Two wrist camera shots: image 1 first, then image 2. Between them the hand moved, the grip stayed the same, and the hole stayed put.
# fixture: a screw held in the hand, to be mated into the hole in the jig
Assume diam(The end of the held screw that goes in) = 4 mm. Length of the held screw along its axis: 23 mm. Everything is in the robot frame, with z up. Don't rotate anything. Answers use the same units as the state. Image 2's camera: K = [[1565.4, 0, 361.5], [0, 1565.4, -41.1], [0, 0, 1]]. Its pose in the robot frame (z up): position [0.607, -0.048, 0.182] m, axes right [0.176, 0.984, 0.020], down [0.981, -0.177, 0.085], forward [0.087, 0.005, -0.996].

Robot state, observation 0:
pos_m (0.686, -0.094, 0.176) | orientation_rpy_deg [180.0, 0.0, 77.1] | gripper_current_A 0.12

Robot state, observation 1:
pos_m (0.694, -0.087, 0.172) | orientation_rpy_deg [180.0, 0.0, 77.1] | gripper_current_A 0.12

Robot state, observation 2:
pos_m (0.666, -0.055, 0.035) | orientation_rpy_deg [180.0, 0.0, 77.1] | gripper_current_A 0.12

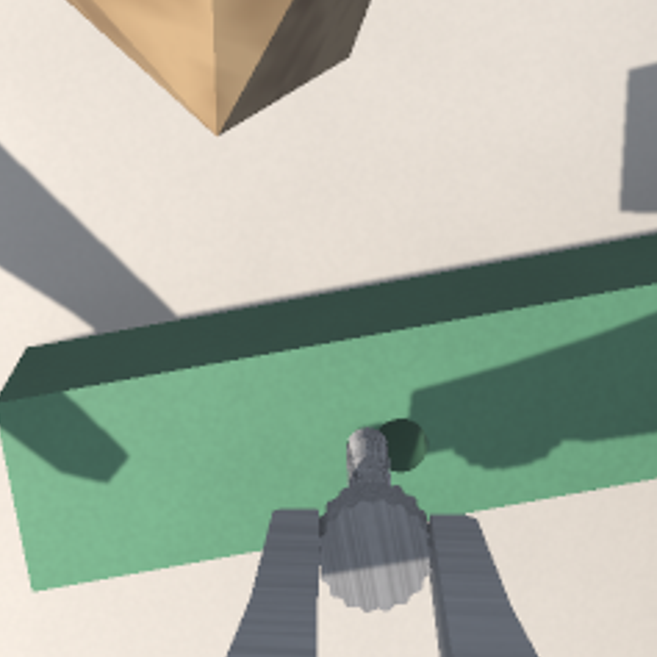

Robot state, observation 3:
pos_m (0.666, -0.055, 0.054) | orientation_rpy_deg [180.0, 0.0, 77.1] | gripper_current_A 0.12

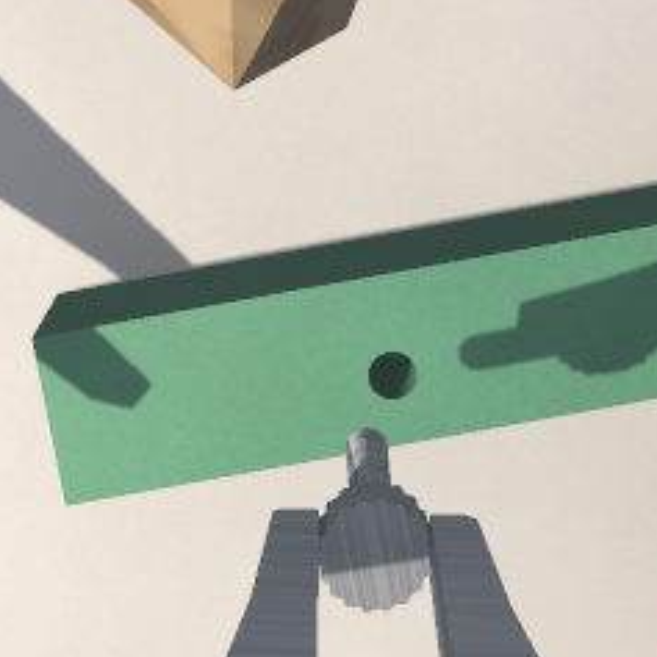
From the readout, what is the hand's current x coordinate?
0.666 m
